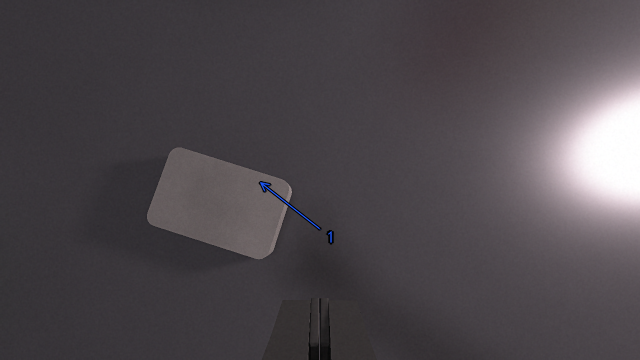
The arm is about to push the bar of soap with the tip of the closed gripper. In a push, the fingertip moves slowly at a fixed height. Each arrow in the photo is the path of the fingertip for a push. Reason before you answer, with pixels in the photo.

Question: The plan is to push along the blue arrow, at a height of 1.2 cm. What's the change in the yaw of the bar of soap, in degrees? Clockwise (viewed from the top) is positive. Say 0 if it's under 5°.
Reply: Center of mass: (223, 203)
Path: (319, 228) to (260, 182)
Looking along the push, its line passes 2.7 cm right of the center of mass.
Pushing on the right turns it counterclockwise.
Answer: -21
